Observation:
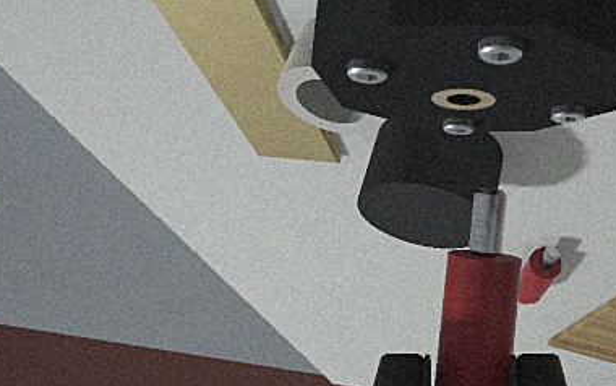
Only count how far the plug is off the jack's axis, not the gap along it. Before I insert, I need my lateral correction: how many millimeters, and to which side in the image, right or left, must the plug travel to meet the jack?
5.0 mm, left

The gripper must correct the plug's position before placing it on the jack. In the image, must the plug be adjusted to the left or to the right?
To the left

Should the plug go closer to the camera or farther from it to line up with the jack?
Closer

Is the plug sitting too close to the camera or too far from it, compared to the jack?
Too far

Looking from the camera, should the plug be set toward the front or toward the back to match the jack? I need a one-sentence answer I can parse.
It should be set toward the front.

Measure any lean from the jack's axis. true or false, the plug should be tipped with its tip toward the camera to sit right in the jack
false

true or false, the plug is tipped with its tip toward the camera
true

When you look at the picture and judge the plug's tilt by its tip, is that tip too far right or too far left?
The tip is too far right.

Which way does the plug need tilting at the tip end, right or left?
Left
